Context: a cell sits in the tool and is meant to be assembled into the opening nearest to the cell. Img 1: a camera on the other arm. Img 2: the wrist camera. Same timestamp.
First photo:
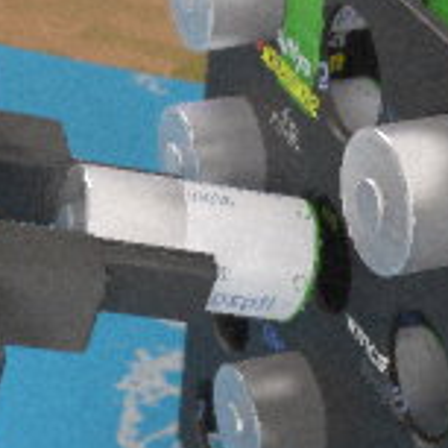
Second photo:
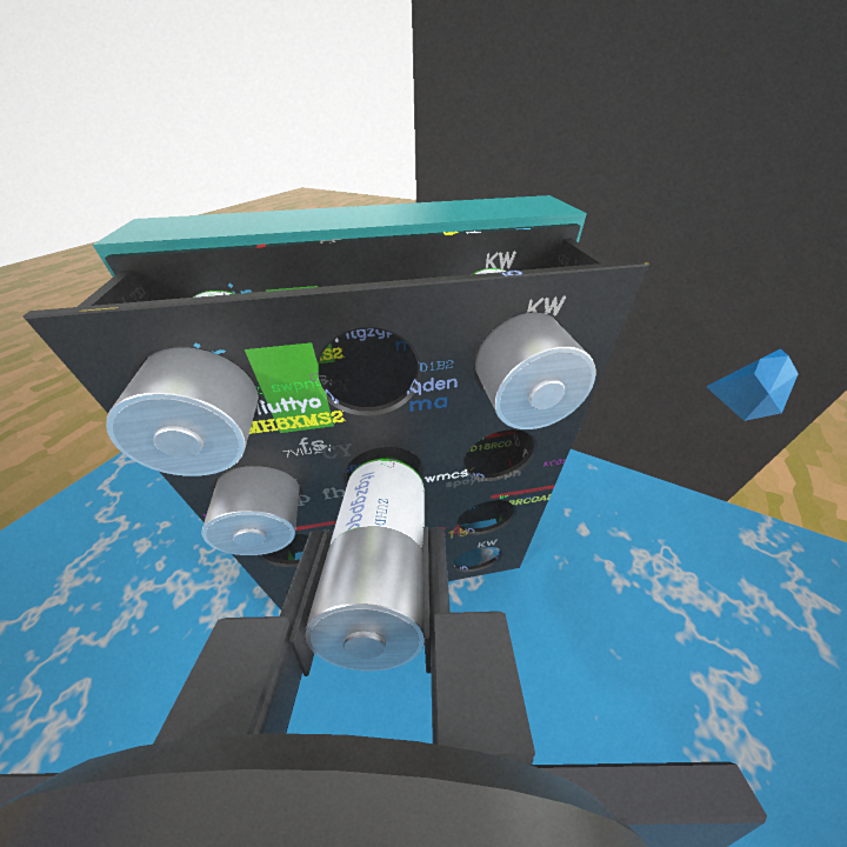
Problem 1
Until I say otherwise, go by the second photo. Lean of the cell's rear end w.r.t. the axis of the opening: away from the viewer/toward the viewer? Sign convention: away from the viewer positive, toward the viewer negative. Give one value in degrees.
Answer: -14

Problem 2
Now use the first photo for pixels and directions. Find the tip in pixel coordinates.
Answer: (293, 259)

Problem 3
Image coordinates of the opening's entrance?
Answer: (320, 254)

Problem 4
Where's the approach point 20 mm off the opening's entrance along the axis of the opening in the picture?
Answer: (233, 270)

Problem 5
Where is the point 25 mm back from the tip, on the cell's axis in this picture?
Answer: (183, 243)

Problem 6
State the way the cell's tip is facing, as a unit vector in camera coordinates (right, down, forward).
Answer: [0.94, 0.12, 0.31]

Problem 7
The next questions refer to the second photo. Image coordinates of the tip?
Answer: (386, 489)

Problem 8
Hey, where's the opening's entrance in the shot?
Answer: (384, 474)

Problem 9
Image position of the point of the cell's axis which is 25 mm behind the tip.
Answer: (377, 548)

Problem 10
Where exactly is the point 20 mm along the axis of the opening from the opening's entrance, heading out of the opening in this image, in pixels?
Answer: (390, 524)

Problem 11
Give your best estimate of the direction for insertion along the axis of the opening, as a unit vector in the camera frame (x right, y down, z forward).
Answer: [-0.18, -0.68, 0.71]

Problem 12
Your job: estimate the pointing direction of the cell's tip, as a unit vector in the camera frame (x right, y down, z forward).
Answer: [0.00, -0.50, 0.87]

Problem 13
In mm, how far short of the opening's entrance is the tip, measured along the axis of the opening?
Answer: 6.1 mm

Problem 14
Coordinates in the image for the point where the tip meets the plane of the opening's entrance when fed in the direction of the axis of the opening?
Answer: (384, 474)

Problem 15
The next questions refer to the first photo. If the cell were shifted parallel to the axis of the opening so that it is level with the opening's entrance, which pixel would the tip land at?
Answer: (320, 255)
